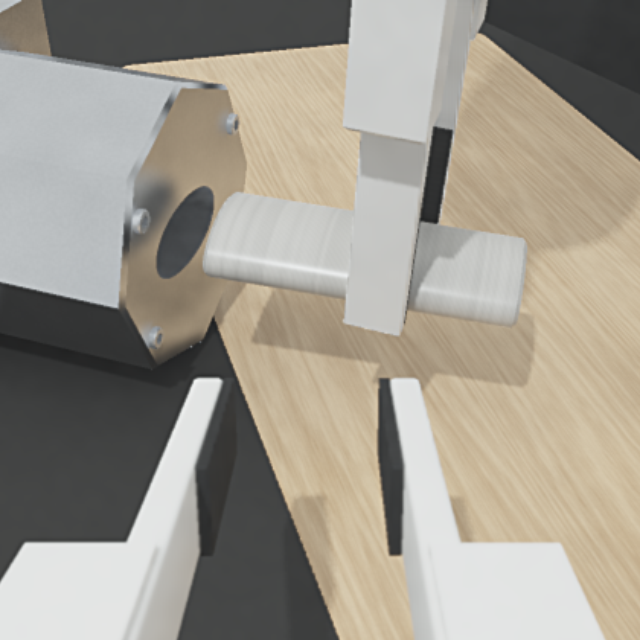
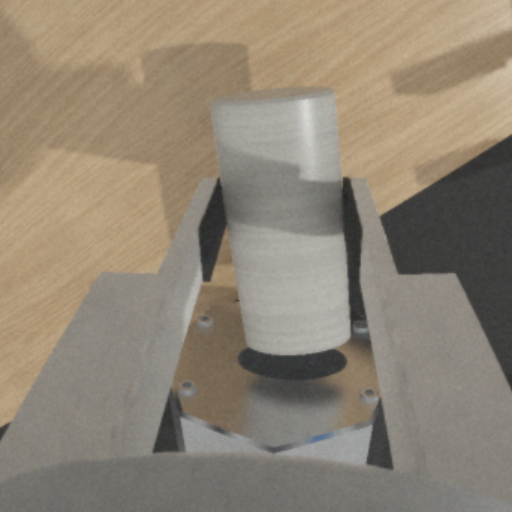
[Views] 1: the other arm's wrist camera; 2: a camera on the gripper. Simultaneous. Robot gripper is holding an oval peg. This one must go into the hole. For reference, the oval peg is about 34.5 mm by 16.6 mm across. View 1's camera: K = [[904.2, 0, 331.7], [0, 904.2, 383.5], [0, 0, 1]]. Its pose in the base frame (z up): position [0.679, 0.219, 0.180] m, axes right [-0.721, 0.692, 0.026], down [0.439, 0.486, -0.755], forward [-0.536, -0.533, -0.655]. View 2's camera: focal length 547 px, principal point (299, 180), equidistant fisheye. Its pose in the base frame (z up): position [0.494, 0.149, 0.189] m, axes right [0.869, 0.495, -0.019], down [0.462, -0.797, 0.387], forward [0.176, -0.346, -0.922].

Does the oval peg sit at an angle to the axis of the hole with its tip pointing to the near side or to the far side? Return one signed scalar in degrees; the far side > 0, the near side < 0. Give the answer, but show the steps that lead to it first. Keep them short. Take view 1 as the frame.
If it were straight, the oval peg would be seen about 69° from end-on
It's seen about 75° from end-on
Its rear end leans 75 - 69 = 6° to the far side, so its tip points to the near side
Answer: -6
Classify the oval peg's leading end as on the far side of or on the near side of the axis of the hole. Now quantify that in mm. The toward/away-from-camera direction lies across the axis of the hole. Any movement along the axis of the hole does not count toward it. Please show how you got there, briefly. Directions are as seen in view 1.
View 1: tip at (220, 232), hole at (186, 231)
View 2: tip at (298, 341), hole at (292, 359)
Let g be the gap along the axis, d the offset away from view 1's camera, and s the offset downward in view 1
s ≈ -1.5 mm
In view 1 it looks 9.0 mm out along the axis: 0.92 g + 0.4 d = 9.0
In view 2 it looks 2.0 mm across the axis (right is positive): -0.82 d + 0.57 s = 2.0
Solving: g = 11.3 mm, d = -3.5 mm
Answer: Near side, 3.5 mm
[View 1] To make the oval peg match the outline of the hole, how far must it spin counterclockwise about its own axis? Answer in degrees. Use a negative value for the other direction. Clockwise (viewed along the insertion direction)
-1
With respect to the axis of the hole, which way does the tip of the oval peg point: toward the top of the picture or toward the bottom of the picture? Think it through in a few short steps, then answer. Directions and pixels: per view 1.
Tip at (220, 232)
50 mm back along its center line: (400, 262)
If it were straight, that would be at (397, 267)
The difference has a component of 6.0 px toward the top of the picture
At about 3.81 px/mm, that's 6.0 / 3.81 = 1.6 mm
Its rear end leans asin(1.6 / 50) = 2° that way, so its tip points toward the bottom of the picture
Answer: Down
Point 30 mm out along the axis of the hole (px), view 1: (287, 251)
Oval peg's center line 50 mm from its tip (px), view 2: (283, 202)
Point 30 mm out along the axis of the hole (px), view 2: (293, 289)
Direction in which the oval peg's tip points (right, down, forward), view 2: [0.09, 0.93, 0.35]
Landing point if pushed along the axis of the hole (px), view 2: (297, 366)
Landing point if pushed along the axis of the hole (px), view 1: (182, 225)
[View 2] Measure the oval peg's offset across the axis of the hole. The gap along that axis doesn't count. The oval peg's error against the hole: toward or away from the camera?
Toward
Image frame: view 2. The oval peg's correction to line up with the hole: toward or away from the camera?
Away
